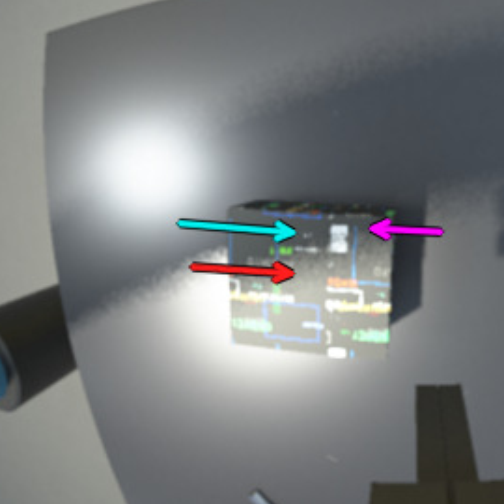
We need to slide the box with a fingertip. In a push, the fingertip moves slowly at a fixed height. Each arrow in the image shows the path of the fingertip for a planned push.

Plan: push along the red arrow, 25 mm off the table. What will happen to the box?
It slides along with almost no turn.
